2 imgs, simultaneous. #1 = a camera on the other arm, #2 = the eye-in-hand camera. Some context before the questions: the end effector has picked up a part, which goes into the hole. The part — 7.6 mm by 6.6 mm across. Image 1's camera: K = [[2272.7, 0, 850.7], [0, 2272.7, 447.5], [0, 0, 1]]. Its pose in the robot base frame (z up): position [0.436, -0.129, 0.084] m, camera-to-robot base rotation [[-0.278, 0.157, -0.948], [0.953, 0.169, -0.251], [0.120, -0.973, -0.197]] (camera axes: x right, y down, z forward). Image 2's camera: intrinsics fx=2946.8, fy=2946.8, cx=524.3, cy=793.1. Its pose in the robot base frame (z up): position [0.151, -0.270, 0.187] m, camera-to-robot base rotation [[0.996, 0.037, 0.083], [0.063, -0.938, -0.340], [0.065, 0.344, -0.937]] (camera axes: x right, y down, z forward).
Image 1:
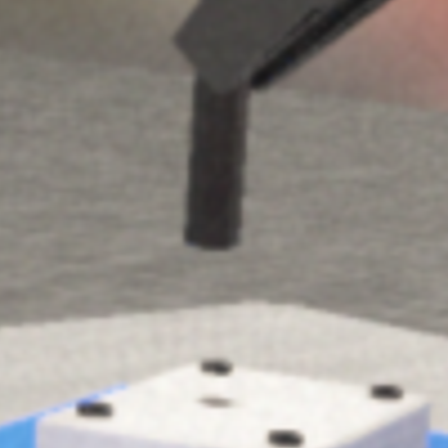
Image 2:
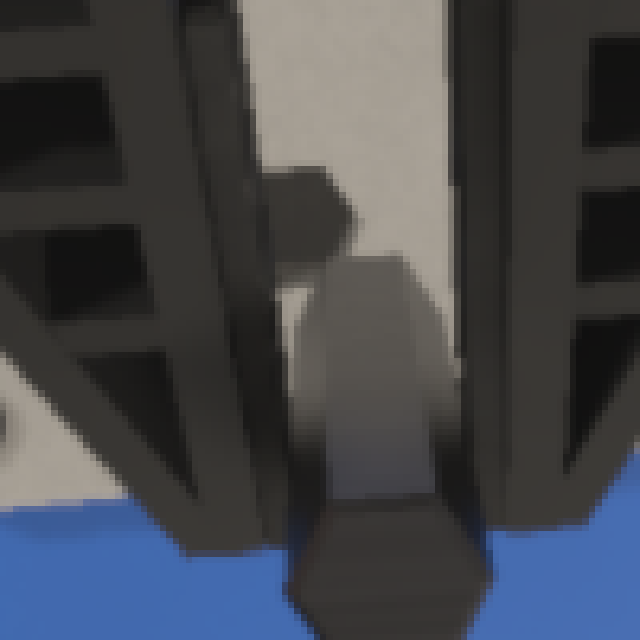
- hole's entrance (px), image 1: [220, 402]
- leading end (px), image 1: [211, 247]
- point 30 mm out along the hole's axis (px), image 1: [234, 194]
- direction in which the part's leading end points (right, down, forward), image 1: [-0.12, 0.97, 0.20]
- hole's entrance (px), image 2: [294, 229]
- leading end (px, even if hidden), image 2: [368, 319]
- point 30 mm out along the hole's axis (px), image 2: [289, 331]
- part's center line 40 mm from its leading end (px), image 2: [384, 521]
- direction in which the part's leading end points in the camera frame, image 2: [-0.06, -0.34, 0.94]
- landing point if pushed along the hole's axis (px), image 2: [362, 243]
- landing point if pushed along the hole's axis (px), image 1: [201, 405]

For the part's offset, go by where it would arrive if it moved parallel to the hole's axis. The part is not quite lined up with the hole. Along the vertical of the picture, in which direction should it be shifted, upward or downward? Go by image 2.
Upward

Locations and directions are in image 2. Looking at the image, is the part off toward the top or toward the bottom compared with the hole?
It's off toward the bottom of the image.

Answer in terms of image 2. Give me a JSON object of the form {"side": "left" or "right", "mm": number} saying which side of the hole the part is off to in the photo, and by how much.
{"side": "right", "mm": 4}

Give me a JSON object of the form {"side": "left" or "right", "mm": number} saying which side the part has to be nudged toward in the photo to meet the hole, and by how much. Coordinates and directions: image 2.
{"side": "left", "mm": 4}
